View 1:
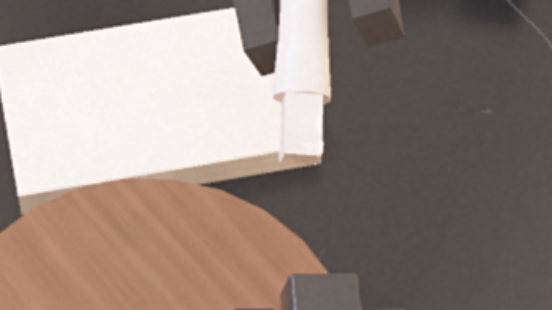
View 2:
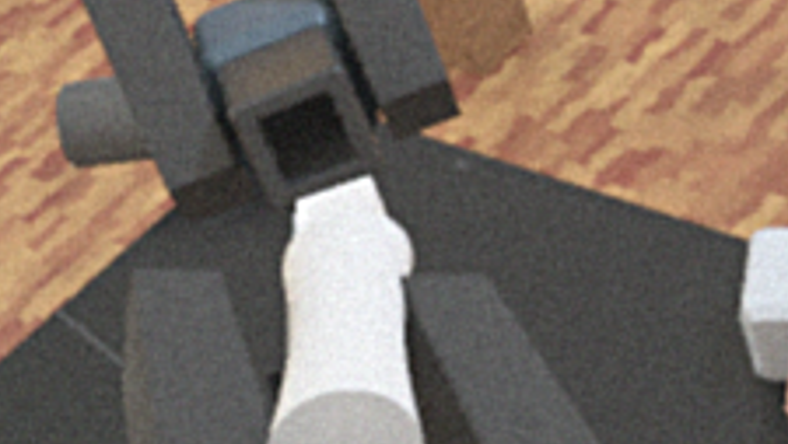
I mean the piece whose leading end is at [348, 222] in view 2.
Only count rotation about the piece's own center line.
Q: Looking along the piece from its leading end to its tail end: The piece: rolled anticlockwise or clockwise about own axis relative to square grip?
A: clockwise

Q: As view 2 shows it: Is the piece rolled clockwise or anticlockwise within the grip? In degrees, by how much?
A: anticlockwise, 24.5°

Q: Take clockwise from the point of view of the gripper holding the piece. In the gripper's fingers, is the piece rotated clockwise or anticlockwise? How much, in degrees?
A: anticlockwise, 24.5°

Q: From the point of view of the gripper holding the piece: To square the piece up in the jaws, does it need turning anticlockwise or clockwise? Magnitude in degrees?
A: clockwise, 24.5°

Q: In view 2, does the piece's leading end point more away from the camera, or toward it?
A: away
